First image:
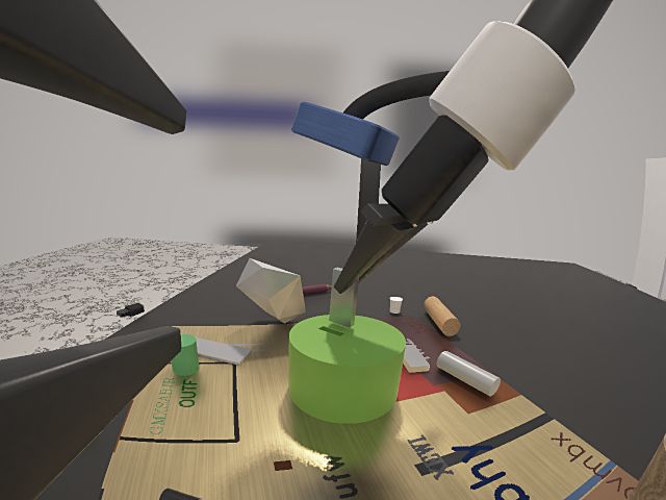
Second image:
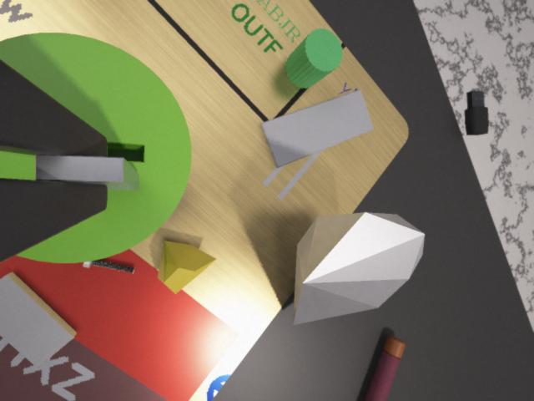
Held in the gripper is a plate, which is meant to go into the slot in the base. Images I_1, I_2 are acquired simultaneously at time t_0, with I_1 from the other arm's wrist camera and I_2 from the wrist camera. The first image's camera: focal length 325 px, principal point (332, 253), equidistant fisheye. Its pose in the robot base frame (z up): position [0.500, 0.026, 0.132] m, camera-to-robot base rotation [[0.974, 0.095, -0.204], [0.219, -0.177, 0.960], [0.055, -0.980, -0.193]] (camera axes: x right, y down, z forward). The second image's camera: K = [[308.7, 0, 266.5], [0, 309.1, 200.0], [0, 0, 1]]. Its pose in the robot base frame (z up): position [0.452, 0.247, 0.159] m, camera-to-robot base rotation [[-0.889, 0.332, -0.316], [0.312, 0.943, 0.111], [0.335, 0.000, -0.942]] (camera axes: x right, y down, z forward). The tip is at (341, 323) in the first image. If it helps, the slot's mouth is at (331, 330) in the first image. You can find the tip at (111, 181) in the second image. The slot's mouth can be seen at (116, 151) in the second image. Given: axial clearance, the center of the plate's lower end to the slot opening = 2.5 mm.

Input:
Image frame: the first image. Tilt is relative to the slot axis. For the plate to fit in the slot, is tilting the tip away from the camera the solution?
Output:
No
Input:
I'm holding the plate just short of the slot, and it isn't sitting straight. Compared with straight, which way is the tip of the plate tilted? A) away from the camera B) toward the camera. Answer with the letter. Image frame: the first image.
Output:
A
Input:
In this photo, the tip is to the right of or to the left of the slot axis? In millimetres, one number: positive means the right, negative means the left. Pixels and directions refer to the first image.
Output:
+6.5
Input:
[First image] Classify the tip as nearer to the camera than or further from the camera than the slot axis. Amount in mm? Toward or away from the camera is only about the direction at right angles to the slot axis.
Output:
8.8 mm further
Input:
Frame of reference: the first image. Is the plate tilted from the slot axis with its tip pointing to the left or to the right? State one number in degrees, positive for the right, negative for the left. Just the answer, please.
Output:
-1
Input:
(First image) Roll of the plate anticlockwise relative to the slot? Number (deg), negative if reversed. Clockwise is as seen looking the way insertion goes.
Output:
+1
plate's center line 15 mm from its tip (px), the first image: (343, 303)
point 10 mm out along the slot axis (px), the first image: (332, 317)
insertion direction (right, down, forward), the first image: [-0.05, 0.98, 0.19]
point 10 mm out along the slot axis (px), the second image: (112, 147)
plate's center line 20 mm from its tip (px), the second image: (99, 176)
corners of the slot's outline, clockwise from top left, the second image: (88, 141), (144, 145), (143, 161), (87, 158)
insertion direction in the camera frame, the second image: [-0.33, 0.00, 0.94]
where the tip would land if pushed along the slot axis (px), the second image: (112, 182)
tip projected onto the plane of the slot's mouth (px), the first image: (341, 326)
